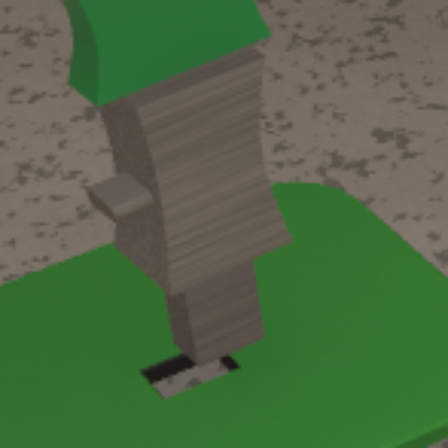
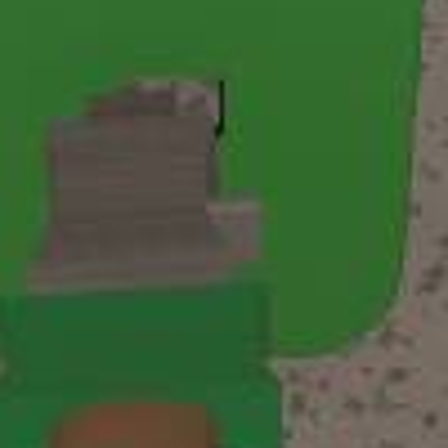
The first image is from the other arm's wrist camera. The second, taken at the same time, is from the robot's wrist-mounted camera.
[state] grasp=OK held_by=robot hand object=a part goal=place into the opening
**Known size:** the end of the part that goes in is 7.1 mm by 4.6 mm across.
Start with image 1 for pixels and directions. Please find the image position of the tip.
[219, 342]
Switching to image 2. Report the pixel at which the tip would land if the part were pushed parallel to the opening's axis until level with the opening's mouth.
[133, 108]
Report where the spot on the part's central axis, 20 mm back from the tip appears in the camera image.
[133, 245]
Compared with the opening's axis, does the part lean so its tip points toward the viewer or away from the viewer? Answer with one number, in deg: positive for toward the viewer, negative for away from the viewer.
0
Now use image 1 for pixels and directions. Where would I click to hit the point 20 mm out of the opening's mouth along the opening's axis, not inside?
[156, 185]
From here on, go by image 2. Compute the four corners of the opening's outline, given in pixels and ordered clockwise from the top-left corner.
[128, 80], [221, 80], [220, 135], [128, 135]
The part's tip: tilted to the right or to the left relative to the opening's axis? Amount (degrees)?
0°
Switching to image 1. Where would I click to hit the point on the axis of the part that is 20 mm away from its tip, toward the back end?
[187, 157]
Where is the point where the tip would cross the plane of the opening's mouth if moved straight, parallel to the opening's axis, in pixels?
[222, 355]
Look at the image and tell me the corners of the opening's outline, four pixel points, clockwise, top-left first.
[142, 371], [214, 341], [238, 366], [164, 397]
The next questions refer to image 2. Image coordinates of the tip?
[133, 116]
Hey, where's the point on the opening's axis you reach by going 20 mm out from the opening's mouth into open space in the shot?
[181, 233]
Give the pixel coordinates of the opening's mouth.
[174, 107]
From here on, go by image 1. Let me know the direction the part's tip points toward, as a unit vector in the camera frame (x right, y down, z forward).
[0.13, 0.83, 0.54]
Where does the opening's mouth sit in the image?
[189, 369]
